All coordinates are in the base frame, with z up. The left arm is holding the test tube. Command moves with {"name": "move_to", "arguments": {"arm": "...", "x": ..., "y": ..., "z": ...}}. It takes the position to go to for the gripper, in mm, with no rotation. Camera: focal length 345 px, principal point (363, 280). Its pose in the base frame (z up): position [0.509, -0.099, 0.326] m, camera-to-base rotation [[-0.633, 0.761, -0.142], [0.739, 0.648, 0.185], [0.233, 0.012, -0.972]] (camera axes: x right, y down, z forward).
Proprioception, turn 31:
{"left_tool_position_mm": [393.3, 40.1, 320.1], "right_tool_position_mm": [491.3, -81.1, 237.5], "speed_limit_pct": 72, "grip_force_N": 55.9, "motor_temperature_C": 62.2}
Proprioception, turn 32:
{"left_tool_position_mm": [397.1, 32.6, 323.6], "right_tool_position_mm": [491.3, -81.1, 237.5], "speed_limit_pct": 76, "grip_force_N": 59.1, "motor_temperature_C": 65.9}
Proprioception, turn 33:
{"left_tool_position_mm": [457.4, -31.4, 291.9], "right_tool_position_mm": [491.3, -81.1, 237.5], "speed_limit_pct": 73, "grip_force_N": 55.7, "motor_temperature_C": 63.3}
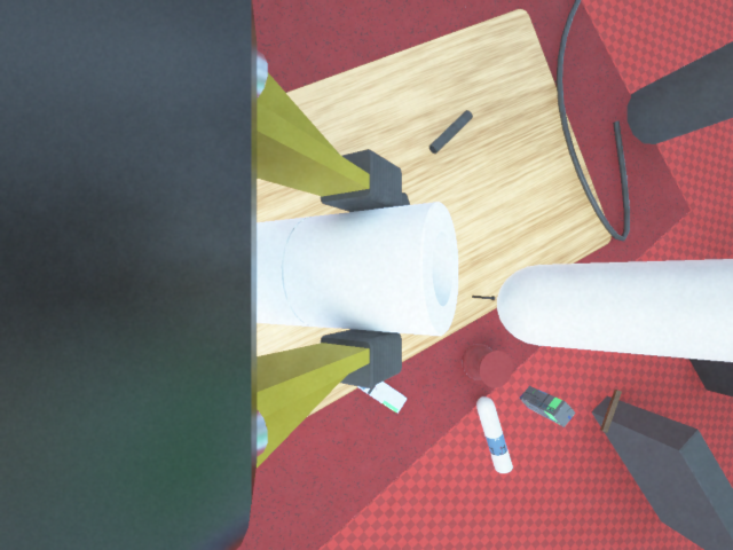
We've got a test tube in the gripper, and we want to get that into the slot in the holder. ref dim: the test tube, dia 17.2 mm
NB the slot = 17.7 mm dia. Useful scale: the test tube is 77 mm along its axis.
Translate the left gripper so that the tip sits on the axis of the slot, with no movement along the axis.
{"name": "move_to", "arguments": {"arm": "left", "x": 452.5, "y": -38.1, "z": 293.9}}
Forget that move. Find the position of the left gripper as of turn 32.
[397.1, 32.6, 323.6]
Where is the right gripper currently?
[491.3, -81.1, 237.5]
